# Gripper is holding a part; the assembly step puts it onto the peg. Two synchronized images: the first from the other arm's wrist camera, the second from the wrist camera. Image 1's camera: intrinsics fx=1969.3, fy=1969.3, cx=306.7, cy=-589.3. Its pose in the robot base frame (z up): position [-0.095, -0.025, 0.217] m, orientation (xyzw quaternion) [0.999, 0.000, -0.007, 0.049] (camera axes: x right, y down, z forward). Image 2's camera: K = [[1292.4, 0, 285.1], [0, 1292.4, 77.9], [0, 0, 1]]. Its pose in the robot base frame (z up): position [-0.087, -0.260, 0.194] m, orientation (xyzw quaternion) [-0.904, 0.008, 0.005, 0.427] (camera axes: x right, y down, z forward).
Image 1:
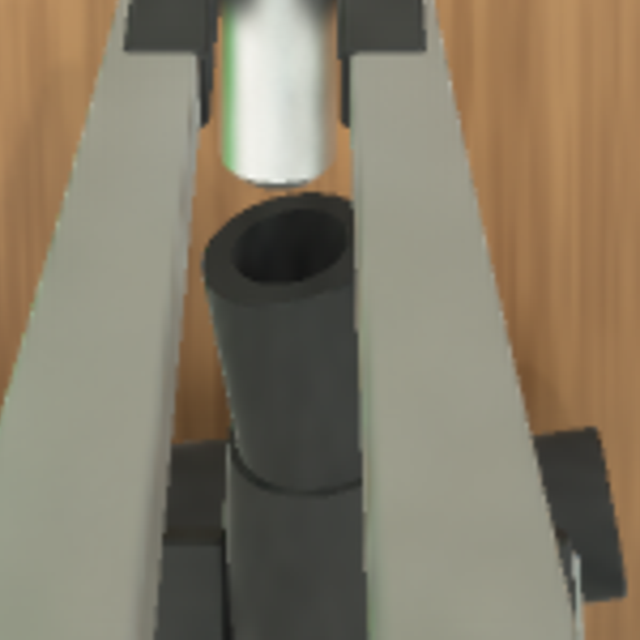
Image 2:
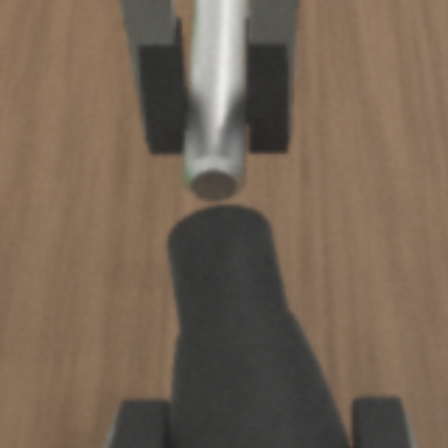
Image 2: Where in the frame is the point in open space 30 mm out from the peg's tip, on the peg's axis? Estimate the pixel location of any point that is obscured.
(207, 334)

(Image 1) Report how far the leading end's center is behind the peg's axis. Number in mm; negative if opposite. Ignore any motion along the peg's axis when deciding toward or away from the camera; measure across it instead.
2.6

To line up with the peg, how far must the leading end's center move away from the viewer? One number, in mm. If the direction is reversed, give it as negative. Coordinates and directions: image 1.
-2.6

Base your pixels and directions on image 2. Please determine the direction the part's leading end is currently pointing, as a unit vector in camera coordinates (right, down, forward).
[-0.18, -0.70, 0.69]

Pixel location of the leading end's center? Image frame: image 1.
(290, 245)

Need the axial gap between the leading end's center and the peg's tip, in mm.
8.7 mm

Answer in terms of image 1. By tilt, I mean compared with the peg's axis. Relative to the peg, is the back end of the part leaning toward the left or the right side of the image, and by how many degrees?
Toward the right side, 10 degrees

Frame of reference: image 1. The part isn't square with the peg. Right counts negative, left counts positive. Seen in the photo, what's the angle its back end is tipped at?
-10°

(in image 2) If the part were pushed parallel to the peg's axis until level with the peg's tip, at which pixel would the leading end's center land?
(220, 197)

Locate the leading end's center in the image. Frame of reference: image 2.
(219, 237)

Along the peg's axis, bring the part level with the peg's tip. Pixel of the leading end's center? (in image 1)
(290, 154)

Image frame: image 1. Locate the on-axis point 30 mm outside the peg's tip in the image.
(279, 480)

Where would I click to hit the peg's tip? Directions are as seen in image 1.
(278, 169)

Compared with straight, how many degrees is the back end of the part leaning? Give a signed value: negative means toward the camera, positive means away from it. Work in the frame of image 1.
+5°

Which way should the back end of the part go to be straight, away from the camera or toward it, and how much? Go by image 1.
Toward the camera, 5 degrees.

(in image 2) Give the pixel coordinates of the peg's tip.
(213, 186)

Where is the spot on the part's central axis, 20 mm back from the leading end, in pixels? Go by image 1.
(326, 434)

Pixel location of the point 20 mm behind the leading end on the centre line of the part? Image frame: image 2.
(238, 344)

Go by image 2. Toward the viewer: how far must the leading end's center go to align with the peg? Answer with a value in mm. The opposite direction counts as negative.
2.5

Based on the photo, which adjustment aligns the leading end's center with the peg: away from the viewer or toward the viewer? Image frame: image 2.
toward
